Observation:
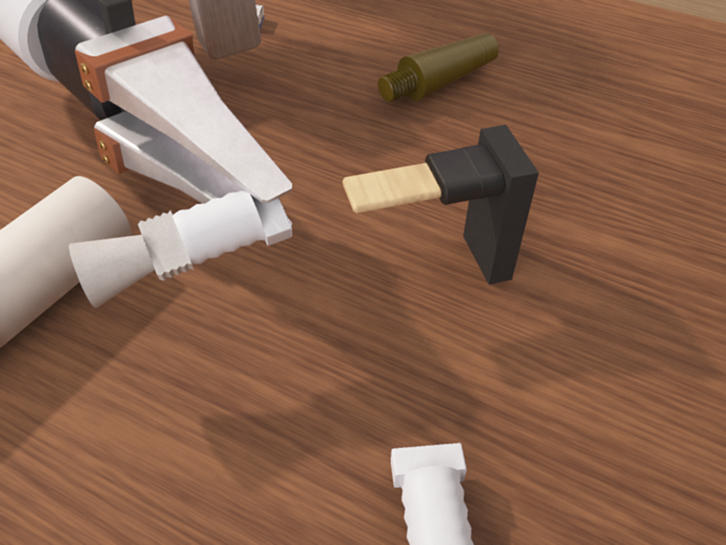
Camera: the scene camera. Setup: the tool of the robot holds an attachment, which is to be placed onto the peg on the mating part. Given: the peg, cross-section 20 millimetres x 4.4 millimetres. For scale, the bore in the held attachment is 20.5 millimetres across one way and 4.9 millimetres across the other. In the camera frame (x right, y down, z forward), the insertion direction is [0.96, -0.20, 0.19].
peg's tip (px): x=348, y=195
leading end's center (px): x=279, y=204
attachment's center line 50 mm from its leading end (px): x=158, y=248
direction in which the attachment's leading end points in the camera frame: [0.91, -0.36, 0.21]
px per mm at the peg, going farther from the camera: 0.5
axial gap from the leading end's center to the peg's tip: 28.4 mm
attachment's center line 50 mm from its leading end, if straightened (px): x=152, y=228
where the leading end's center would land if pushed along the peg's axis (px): x=348, y=192
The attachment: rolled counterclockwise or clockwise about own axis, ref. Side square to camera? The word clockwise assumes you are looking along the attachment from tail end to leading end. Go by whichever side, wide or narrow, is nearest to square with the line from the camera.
counterclockwise
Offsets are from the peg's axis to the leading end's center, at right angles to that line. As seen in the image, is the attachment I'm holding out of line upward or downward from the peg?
upward
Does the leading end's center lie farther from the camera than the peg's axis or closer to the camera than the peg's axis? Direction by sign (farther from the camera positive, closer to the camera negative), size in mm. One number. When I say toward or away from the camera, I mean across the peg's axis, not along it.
-2.2
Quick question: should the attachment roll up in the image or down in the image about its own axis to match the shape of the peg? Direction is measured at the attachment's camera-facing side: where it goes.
up
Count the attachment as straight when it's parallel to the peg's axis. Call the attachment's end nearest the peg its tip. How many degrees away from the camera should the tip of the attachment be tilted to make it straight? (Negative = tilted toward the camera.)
-2.6°
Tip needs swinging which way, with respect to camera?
Toward the camera.
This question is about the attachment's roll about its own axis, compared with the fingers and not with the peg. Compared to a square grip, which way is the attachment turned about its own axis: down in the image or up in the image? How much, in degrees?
down, 22.7 degrees
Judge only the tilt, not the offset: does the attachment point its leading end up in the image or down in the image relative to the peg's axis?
up
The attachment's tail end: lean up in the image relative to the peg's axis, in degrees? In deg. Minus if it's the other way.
-9.4
